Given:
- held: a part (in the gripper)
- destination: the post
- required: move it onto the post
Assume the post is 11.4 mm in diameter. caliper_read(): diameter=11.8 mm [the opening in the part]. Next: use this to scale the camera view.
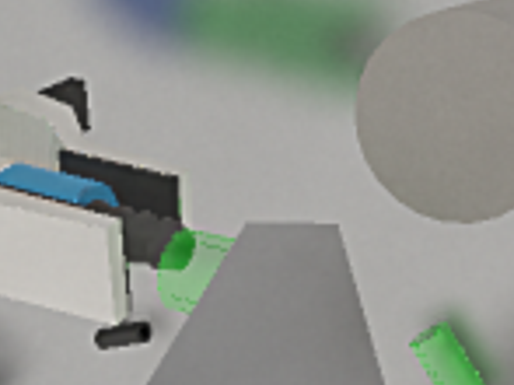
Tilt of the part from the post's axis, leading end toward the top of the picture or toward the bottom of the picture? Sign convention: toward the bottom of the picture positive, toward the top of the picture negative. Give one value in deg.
2

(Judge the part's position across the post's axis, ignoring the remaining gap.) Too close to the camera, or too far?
Too close.

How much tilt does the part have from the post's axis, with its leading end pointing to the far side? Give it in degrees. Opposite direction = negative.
2

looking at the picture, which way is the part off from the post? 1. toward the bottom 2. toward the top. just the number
1
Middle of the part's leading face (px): [180, 268]
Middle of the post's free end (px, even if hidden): [184, 249]
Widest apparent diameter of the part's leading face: 82 px
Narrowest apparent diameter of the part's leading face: 41 px
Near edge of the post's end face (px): [174, 246]
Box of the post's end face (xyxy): [172, 229, 195, 270]
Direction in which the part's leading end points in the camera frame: [-0.92, -0.18, 0.36]
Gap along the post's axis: 2 mm
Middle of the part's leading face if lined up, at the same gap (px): [194, 252]
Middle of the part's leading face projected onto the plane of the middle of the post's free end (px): [170, 266]
